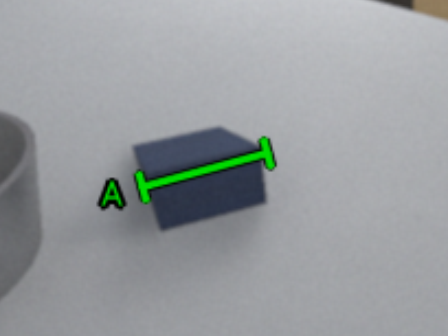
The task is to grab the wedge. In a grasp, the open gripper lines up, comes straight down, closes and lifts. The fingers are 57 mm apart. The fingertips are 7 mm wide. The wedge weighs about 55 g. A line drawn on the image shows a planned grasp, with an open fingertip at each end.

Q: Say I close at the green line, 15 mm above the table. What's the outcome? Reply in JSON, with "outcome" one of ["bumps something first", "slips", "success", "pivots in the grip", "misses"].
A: {"outcome": "success"}
